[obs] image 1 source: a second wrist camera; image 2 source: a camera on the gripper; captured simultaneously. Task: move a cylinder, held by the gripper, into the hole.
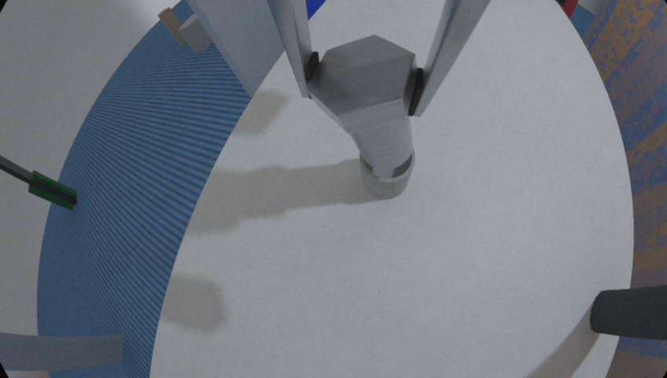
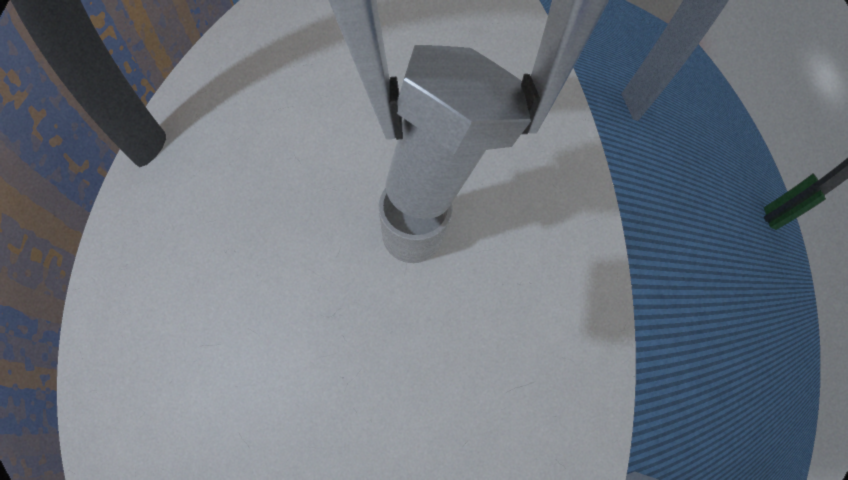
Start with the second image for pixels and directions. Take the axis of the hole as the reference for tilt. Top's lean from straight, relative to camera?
4° away from the camera.
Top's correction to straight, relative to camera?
4° toward the camera.
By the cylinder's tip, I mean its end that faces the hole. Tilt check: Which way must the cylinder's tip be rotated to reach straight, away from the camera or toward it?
The tip must be rotated 4° away from the camera.
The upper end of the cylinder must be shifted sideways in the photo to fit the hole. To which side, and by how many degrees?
Left, 10°
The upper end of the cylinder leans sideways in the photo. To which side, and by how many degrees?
Right, 10°
